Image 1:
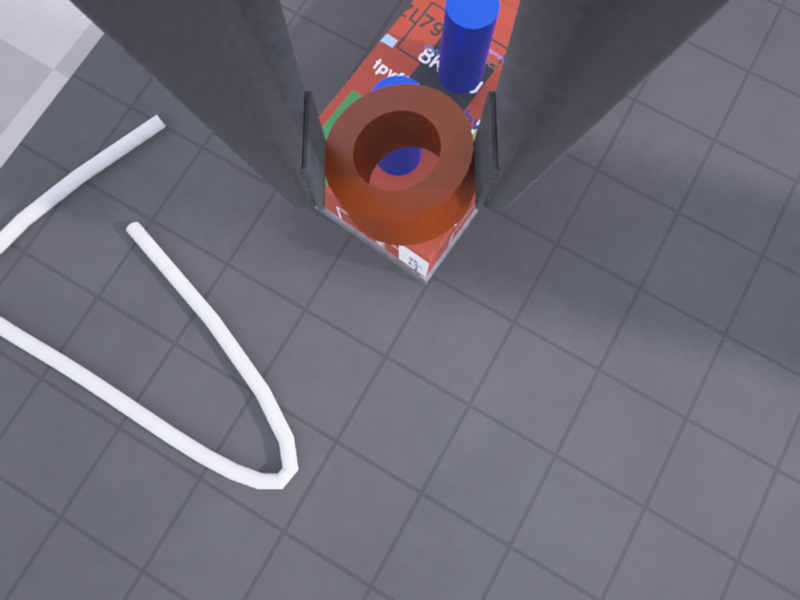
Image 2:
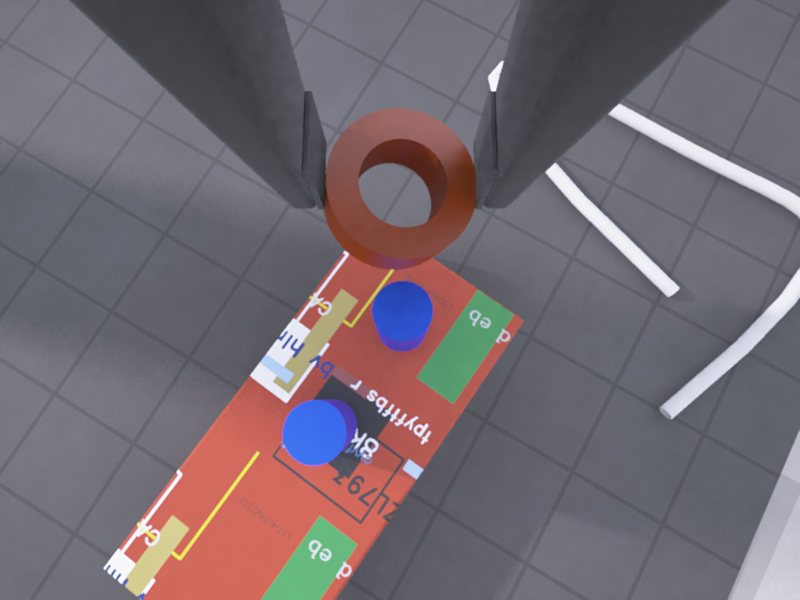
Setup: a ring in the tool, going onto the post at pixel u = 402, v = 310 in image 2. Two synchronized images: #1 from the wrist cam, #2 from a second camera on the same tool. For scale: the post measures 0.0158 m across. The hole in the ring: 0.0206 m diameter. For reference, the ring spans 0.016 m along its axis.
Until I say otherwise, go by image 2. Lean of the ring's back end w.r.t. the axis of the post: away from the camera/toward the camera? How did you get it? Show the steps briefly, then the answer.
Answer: Lower end at (391, 202)
10 mm back along its center line: (399, 190)
If it were straight, that would be at (391, 186)
The difference has a component of 3.4 px toward the camera
At about 3.97 px/mm, that's 3.4 / 3.97 = 0.9 mm
Its back end leans asin(0.9 / 10) = 5° that way, so its lower end points away from the camera
Final answer: toward
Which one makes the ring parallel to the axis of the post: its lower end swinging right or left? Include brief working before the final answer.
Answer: Lower end at (391, 202)
10 mm back along its center line: (399, 190)
If it were straight, that would be at (391, 186)
The difference has a component of 7.8 px right
At about 4.21 px/mm, that's 7.8 / 4.21 = 1.9 mm
Its back end leans asin(1.9 / 10) = 11° that way, so its lower end points left
Final answer: right
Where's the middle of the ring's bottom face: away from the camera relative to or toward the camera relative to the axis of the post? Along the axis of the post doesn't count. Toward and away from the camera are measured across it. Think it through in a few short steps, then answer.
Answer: Image 2: lower end at (391, 202), post at (402, 310)
Image 1: lower end at (407, 182), post at (397, 100)
Let g be the gap along the axis, d the offset away from image 2's camera, and s the offset to the right in image 2
s ≈ -2.2 mm
In image 2 it looks 27.6 mm out along the axis: 0.16 g + 0.99 d + 0.05 s = 27.6
In image 1 it looks -19.7 mm out along the axis: 0.52 g - 0.85 d - 0.01 s = -19.7
Solving: g = 6.2 mm, d = 27.0 mm
Final answer: away
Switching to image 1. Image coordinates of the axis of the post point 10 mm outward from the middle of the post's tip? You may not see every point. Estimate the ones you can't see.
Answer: (397, 79)
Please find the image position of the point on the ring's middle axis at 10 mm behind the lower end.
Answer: (400, 162)
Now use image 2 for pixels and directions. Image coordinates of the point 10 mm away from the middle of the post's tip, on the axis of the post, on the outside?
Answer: (402, 303)
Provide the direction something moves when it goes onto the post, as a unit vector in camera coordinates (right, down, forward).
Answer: [0.00, 0.18, 0.98]
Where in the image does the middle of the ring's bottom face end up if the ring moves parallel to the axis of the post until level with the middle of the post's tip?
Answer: (392, 211)
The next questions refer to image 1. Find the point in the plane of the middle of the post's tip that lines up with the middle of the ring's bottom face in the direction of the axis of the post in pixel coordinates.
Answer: (407, 192)
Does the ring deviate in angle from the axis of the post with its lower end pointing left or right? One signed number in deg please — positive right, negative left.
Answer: 11
